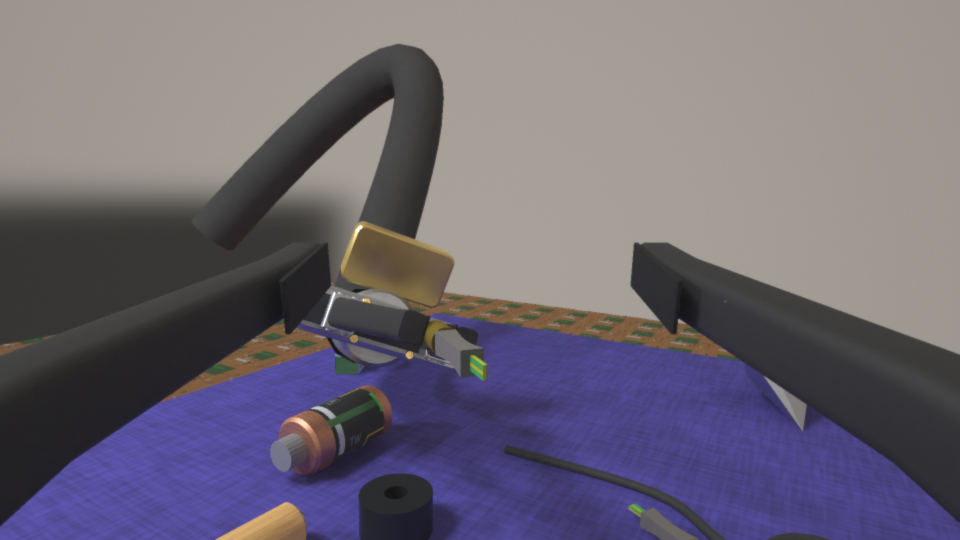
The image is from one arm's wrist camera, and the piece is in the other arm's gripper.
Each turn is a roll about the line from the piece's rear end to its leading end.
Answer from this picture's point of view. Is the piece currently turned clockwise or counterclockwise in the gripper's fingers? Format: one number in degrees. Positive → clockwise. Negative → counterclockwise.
-21
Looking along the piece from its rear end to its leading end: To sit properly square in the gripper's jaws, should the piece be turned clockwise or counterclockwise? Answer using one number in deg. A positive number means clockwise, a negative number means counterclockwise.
-21
